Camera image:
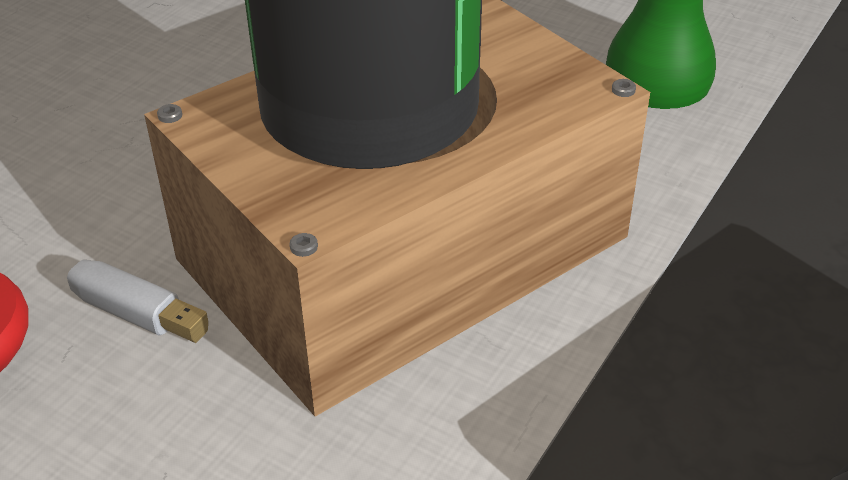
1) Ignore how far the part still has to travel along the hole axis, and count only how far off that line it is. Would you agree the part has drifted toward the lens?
Yes

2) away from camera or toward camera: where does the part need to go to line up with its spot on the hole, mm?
away from camera, 7.9 mm

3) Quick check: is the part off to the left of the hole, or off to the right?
It's off to the left.

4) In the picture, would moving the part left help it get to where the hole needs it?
No

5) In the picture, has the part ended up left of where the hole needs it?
Yes
